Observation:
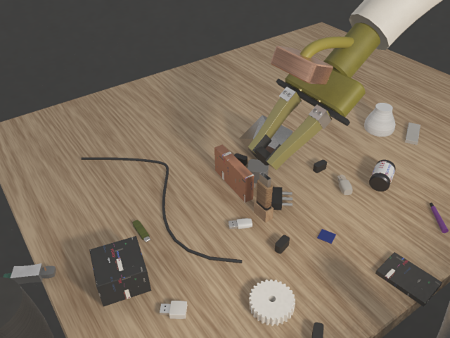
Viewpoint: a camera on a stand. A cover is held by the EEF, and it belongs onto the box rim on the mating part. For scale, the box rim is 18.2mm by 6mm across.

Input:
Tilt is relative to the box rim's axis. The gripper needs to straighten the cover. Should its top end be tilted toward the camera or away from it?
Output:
away
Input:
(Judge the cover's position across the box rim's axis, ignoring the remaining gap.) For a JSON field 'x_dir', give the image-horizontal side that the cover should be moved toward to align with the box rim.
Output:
right
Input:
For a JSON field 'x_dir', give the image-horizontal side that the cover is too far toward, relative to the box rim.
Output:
left
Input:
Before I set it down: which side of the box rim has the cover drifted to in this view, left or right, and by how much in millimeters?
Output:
Left, 3 millimeters
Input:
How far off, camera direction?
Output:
4 mm too far from the camera.
